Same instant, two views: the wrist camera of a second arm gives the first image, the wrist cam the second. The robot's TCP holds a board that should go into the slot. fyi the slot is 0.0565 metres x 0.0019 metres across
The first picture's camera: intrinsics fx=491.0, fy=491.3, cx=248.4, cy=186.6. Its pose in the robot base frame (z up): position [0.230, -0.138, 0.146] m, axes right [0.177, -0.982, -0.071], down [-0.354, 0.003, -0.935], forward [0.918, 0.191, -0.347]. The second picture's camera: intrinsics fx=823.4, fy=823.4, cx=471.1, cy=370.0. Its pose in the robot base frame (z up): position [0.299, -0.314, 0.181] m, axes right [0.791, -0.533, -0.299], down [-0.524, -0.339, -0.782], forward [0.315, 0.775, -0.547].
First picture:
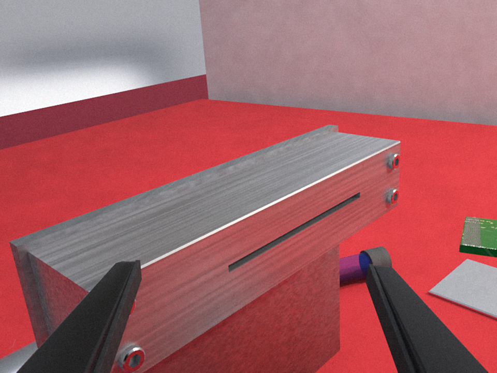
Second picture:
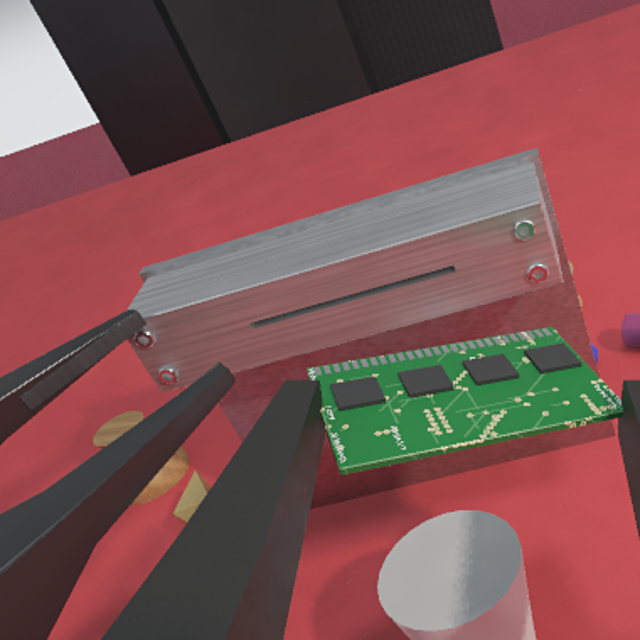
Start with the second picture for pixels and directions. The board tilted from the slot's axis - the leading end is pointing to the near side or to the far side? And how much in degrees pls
8° to the far side

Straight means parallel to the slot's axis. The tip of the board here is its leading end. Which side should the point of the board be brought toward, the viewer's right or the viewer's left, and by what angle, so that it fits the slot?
The viewer's right, 17°

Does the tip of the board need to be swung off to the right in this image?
Yes.

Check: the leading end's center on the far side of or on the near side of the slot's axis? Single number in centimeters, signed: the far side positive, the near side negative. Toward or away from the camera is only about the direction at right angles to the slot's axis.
-1.0

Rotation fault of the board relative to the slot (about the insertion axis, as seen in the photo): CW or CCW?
CW

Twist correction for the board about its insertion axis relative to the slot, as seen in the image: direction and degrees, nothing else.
counterclockwise 17°

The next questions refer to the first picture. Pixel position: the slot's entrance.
(303, 226)

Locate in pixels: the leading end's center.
(462, 230)

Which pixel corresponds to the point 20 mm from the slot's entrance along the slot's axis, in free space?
(368, 246)

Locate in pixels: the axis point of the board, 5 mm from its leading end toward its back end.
(484, 233)

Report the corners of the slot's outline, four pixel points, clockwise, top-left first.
(229, 264), (359, 192), (359, 198), (230, 271)

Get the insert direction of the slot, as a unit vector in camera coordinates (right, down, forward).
[-0.72, -0.19, 0.67]

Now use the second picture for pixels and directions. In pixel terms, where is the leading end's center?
(434, 349)

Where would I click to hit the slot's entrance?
(350, 297)

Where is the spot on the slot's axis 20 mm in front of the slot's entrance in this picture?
(341, 339)

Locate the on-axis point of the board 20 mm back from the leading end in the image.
(462, 394)

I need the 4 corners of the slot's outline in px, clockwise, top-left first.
(251, 322), (451, 265), (454, 272), (254, 328)

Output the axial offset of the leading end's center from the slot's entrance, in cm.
3.3

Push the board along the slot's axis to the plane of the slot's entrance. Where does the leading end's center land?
(438, 277)

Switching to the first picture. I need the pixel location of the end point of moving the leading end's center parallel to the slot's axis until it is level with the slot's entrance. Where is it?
(351, 202)
